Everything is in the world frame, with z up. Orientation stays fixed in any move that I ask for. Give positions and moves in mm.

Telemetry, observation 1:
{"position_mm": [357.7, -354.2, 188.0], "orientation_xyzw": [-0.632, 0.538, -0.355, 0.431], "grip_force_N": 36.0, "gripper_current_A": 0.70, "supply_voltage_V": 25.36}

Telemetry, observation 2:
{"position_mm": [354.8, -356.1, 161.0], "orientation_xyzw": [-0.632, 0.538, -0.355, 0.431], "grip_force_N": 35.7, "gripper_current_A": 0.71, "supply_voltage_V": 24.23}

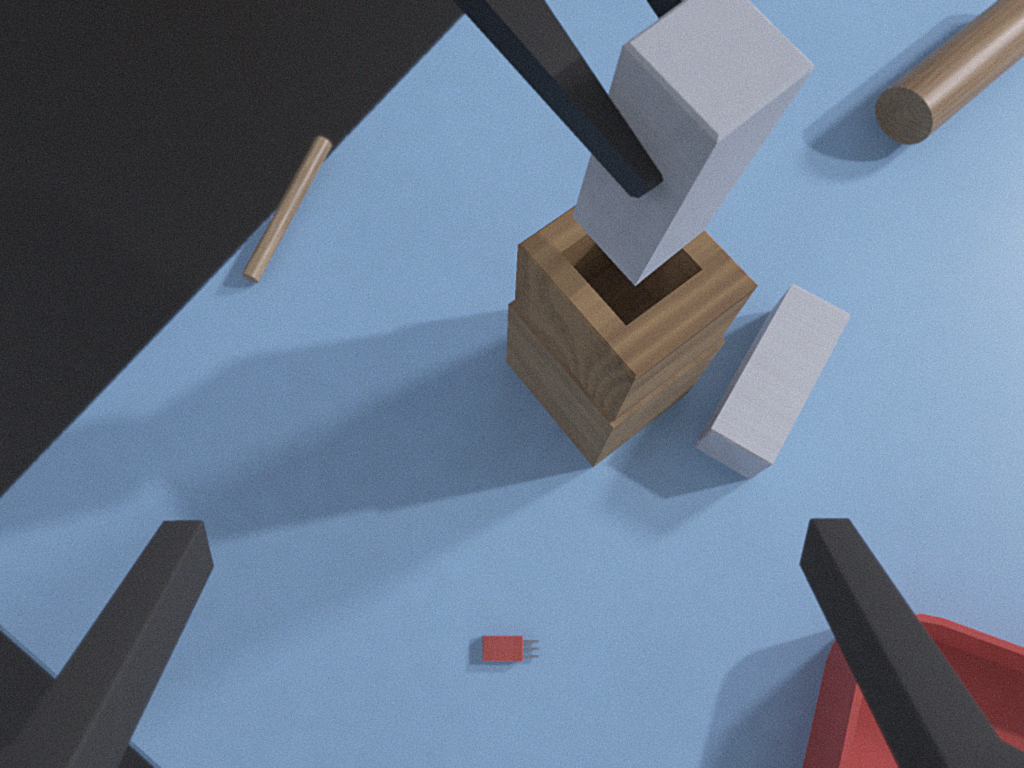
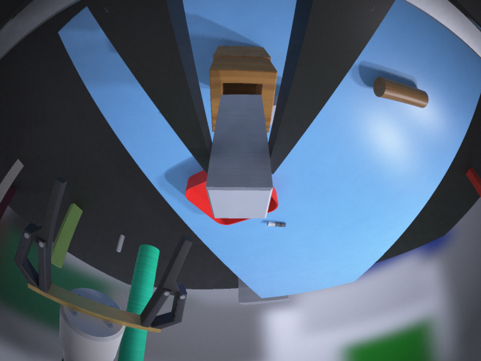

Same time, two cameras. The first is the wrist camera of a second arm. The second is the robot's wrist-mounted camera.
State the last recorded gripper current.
0.71 A
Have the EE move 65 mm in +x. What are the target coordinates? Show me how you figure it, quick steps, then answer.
Now at [354.8, -356.1, 161.0]
Move by [65.0, 0.0, 0.0]
x: 354.8 + 65.0 = 419.8
y: -356.1 + 0.0 = -356.1
z: 161.0 + 0.0 = 161.0
Answer: [419.8, -356.1, 161.0]
